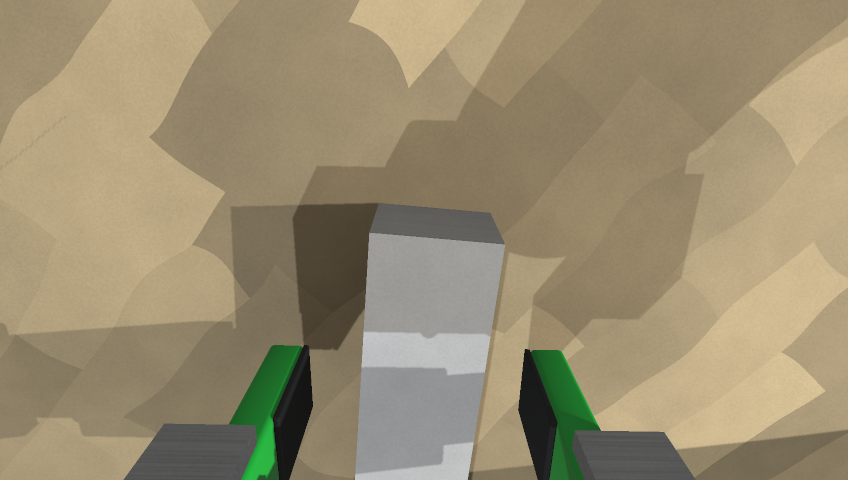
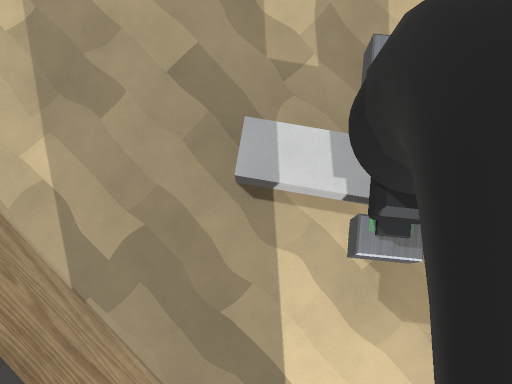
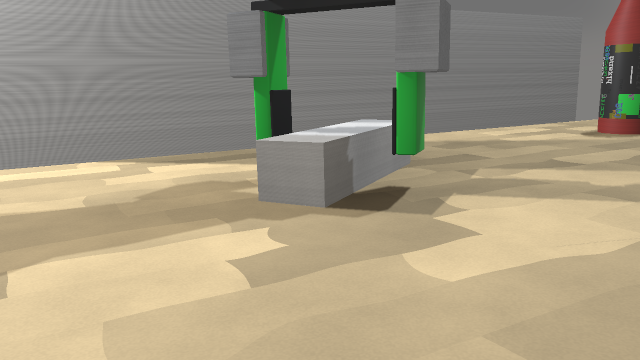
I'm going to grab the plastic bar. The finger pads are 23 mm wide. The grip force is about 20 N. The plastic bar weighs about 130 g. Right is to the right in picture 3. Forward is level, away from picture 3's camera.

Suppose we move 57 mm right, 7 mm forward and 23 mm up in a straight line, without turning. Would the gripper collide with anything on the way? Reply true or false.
true
